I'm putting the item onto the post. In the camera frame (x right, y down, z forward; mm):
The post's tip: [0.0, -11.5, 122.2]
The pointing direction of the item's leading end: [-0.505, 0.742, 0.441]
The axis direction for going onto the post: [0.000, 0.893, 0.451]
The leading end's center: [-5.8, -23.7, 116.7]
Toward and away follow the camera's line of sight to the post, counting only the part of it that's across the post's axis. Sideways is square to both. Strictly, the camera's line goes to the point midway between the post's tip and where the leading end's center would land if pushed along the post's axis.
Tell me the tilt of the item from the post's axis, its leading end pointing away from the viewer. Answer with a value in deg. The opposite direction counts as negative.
5

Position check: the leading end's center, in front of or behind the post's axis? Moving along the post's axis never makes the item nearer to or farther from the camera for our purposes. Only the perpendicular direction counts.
Behind

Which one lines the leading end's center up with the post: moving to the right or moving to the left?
Right

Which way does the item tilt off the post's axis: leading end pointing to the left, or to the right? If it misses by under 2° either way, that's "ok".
Left
